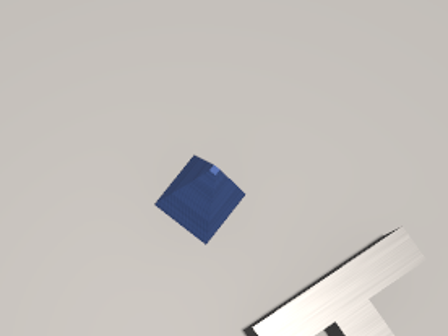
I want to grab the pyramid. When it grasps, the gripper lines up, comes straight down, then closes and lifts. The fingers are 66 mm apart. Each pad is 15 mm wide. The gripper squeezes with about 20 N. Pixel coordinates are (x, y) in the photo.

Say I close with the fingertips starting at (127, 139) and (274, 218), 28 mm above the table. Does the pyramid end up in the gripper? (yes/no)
yes
